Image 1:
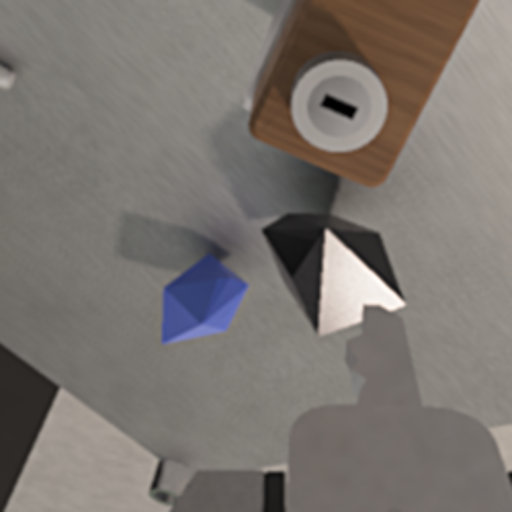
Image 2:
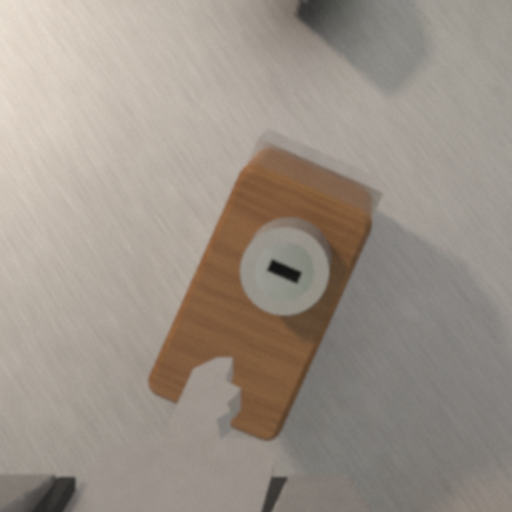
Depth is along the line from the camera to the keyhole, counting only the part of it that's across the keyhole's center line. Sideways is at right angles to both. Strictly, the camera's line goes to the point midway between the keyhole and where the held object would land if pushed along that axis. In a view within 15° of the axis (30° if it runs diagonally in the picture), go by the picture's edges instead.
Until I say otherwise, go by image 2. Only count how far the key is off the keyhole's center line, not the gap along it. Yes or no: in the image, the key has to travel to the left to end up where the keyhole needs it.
No
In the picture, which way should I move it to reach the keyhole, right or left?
right
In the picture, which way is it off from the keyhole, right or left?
left
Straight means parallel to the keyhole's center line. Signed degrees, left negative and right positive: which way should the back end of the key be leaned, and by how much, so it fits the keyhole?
-2°
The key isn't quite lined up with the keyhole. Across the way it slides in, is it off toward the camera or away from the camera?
toward
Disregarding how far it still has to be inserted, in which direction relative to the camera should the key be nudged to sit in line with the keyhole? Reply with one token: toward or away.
away
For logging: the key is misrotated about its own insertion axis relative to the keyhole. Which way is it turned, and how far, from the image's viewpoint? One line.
counterclockwise 24 degrees
